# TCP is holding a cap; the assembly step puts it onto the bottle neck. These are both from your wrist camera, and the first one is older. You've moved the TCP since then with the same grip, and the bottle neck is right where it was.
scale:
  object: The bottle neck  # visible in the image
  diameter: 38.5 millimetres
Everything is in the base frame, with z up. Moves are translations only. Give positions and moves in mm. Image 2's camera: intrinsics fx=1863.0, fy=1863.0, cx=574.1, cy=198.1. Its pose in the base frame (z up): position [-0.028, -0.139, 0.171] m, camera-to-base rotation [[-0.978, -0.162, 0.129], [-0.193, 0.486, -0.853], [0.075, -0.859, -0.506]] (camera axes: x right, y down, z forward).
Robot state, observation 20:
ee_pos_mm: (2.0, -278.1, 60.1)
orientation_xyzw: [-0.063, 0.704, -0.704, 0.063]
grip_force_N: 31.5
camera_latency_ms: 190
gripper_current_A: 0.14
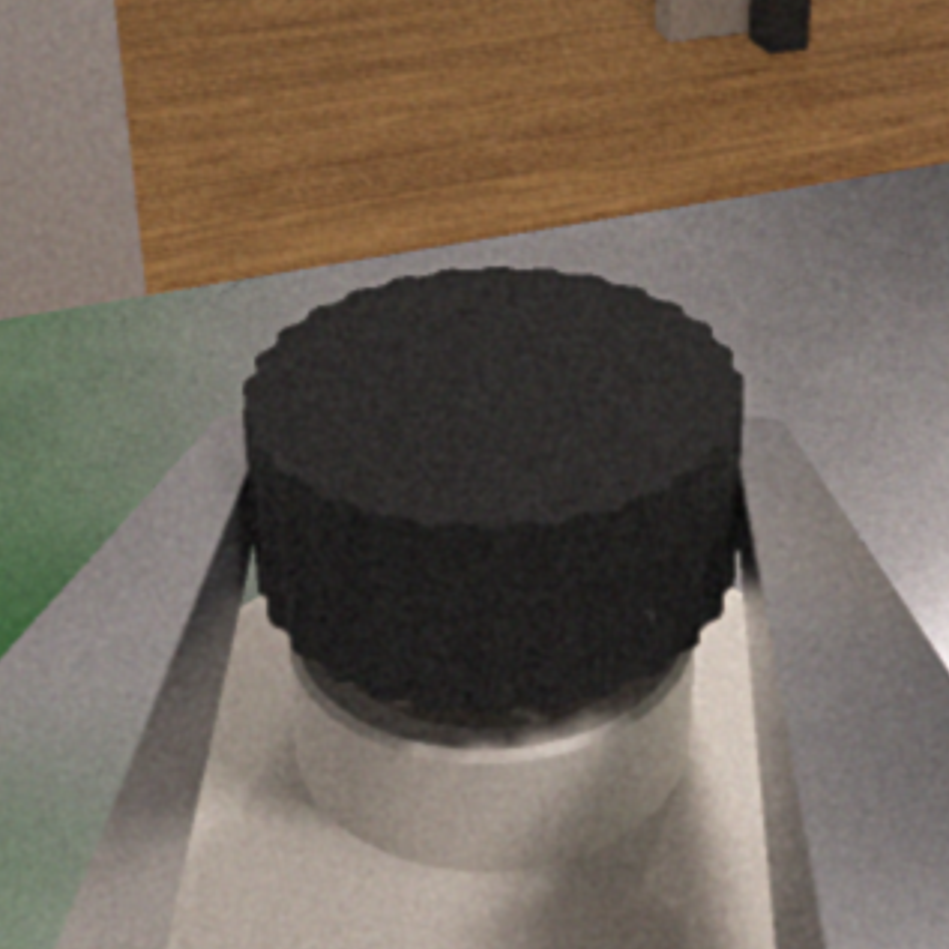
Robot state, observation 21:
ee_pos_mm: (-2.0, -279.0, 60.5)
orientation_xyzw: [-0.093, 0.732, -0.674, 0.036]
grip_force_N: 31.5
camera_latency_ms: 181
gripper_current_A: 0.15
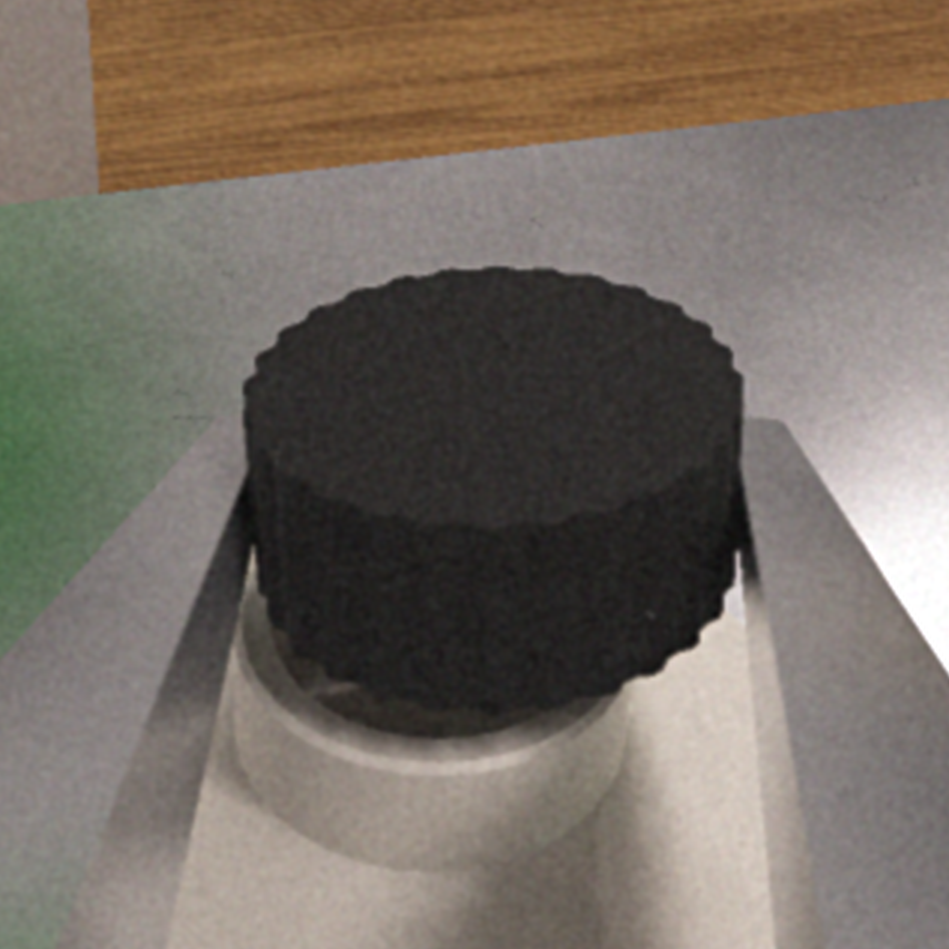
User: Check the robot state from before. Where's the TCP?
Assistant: (-2.0, -279.0, 60.5)
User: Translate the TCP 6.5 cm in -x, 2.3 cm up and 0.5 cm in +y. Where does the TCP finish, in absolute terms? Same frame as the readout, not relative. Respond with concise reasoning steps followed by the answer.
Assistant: Now at (-2.0, -279.0, 60.5)
Move by (-65.0, 5.0, 23.0)
x: -2.0 - 65.0 = -67.0
y: -279.0 + 5.0 = -274.0
z: 60.5 + 23.0 = 83.5
Answer: (-67.0, -274.0, 83.5)
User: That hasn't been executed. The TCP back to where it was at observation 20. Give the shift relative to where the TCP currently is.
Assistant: (4.0, 0.9, -0.4)
